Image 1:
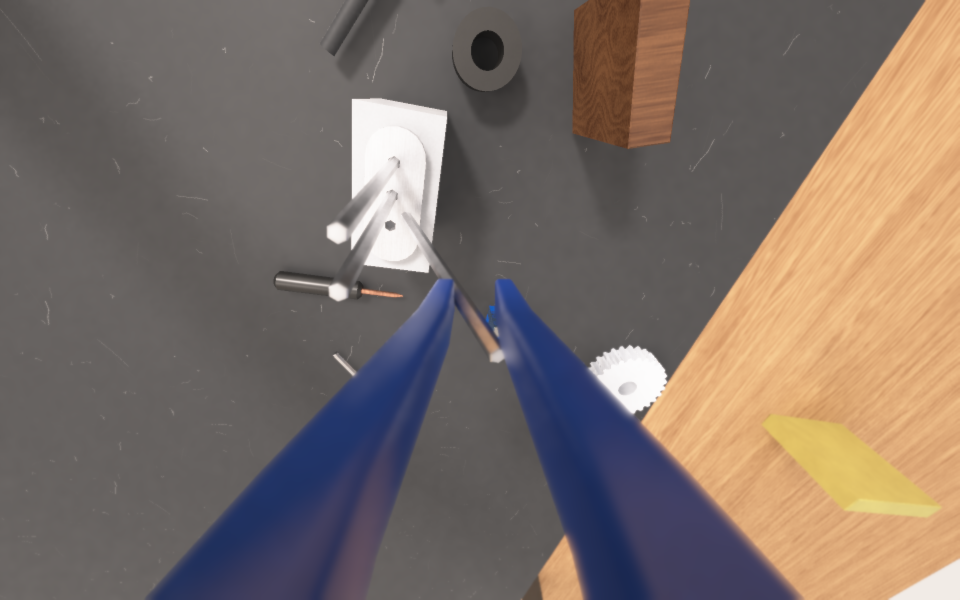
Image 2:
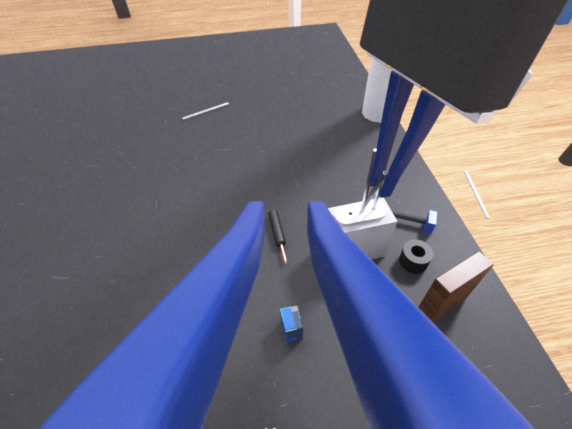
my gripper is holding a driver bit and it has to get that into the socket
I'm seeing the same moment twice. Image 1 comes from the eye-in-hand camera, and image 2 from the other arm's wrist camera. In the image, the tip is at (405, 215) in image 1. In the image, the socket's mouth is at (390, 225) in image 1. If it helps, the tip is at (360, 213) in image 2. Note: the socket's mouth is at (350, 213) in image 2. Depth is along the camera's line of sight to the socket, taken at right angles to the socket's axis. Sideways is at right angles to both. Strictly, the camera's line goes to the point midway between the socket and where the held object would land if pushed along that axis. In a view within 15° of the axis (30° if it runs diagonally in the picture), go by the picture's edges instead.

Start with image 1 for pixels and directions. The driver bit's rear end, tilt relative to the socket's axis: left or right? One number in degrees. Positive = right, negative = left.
18
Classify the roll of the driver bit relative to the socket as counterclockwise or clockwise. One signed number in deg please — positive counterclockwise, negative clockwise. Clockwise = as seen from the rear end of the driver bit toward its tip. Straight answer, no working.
10
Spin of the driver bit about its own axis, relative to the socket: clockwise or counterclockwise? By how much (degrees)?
counterclockwise, 10 deg
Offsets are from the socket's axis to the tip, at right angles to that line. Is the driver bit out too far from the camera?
No
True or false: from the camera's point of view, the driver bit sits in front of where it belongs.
True
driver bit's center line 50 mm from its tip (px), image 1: (448, 280)
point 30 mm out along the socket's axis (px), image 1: (377, 255)
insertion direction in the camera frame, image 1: [-0.07, -0.49, 0.87]
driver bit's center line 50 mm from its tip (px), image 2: (374, 190)
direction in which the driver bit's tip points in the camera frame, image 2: [-0.03, 0.37, 0.93]
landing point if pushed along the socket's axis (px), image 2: (359, 216)
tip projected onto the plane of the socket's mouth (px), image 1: (407, 211)
